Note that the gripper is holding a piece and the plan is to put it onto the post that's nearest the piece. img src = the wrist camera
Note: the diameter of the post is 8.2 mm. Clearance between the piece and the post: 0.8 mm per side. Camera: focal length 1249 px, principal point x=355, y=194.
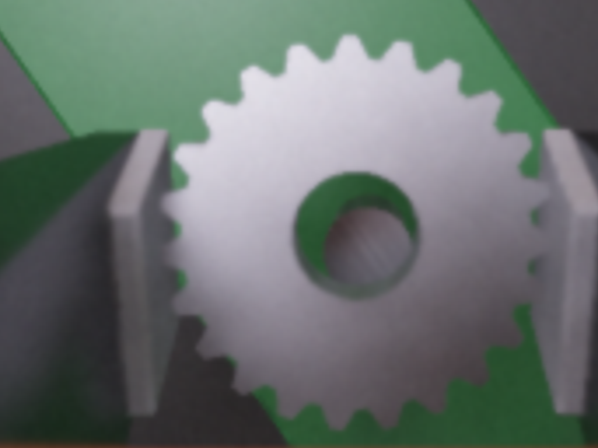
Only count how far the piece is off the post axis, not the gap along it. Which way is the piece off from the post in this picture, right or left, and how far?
Left, 0.9 mm
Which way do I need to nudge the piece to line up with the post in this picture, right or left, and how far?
Right, 0.9 mm
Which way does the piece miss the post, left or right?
left
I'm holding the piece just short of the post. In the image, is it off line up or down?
up
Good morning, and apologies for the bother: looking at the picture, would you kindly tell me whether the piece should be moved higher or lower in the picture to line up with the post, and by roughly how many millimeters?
Lower, by 3.3 mm
